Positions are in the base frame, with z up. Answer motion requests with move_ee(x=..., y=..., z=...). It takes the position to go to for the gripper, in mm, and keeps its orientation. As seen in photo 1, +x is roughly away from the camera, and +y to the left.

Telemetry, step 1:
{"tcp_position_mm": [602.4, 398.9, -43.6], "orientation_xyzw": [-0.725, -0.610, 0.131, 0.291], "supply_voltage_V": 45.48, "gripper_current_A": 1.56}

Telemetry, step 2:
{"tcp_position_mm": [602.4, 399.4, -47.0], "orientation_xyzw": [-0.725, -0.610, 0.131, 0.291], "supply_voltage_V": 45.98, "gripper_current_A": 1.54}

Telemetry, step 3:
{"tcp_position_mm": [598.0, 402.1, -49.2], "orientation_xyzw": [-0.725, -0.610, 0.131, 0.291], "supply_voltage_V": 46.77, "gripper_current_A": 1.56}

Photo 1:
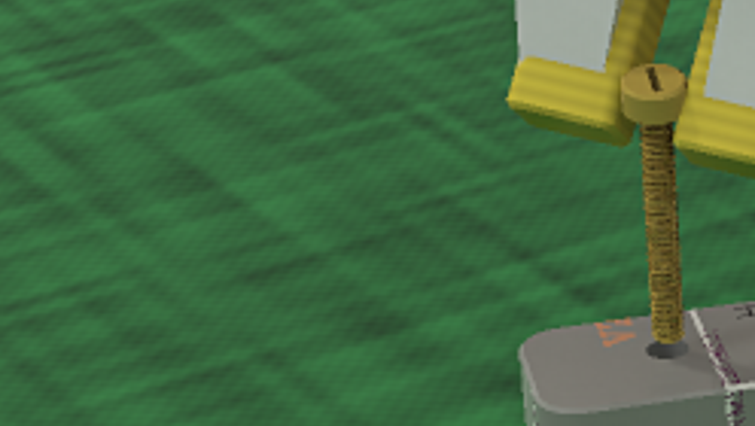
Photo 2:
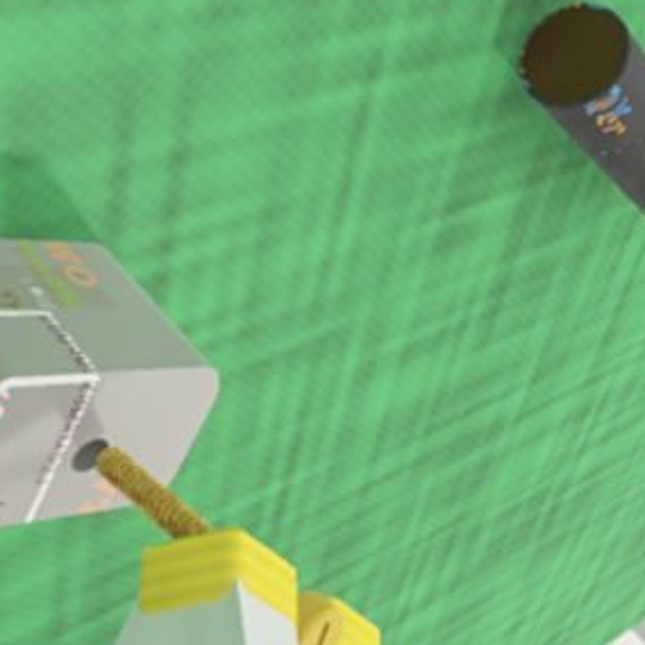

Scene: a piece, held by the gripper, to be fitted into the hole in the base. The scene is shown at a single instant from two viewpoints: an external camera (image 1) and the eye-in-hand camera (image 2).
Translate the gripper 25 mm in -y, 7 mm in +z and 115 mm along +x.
move_ee(x=713.0, y=377.1, z=-42.2)

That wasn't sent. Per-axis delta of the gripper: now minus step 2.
[-4.4, 2.7, -2.2]

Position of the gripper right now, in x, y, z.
[598.0, 402.1, -49.2]

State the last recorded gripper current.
1.56 A
